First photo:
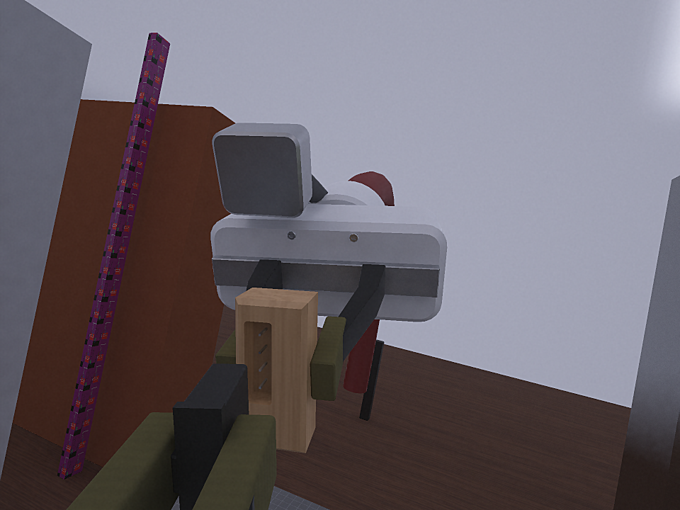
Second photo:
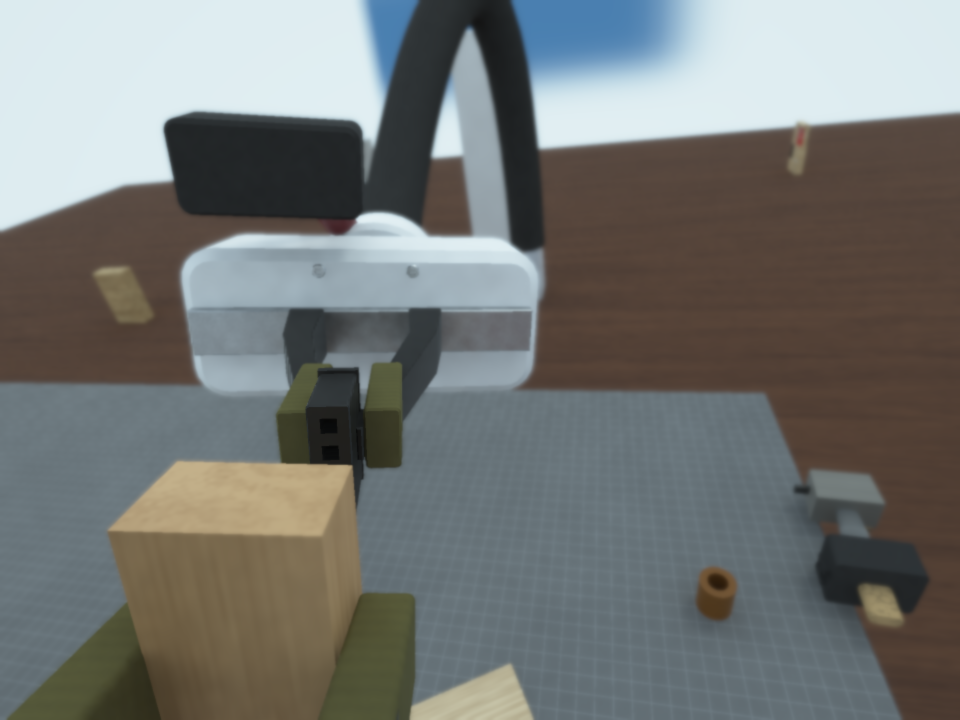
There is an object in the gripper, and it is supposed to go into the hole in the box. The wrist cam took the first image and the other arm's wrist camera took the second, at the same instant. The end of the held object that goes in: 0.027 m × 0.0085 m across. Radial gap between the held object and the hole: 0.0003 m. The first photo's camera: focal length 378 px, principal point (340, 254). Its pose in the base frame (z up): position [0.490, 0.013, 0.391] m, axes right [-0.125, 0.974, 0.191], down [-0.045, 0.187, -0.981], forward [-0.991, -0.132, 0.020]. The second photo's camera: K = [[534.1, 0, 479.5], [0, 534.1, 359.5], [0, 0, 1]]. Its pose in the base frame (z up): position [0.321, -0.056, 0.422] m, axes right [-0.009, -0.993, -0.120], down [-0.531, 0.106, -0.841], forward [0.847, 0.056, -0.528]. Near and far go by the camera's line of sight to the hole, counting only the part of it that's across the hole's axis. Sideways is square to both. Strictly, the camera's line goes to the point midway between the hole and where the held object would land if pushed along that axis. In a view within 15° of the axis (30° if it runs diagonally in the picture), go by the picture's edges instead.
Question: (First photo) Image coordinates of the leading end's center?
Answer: (231, 415)

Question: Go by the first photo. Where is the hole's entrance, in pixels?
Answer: (258, 363)

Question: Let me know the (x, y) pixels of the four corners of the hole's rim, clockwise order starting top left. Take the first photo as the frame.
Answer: (244, 320), (271, 323), (271, 405), (244, 402)

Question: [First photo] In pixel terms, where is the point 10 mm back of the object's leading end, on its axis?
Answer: (217, 443)

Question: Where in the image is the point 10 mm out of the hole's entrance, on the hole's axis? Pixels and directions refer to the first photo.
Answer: (245, 378)

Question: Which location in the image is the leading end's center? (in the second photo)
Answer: (331, 466)

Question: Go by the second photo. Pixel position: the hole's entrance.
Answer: (310, 574)

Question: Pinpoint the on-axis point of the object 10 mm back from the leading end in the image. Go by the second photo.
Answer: (337, 442)

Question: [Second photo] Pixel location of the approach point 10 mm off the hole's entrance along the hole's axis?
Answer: (328, 531)

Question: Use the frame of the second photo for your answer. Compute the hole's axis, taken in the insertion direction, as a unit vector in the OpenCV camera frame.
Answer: [-0.01, 0.36, -0.93]

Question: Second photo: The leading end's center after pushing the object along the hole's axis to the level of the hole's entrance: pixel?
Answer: (278, 571)

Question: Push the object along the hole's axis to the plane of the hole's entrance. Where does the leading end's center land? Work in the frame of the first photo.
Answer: (272, 364)

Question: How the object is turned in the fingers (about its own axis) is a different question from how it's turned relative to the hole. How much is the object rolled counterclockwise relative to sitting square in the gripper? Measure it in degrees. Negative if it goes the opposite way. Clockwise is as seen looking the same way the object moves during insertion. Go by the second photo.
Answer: 0.0

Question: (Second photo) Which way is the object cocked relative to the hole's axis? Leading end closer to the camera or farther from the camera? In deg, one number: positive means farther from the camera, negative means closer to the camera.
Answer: -5.2

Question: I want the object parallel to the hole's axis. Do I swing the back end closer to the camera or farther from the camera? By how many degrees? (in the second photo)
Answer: 5.2 degrees closer

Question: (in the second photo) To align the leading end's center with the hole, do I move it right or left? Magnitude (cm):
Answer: 0.45 cm right

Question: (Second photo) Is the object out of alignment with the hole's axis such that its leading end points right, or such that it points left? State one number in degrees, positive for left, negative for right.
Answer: -6.5
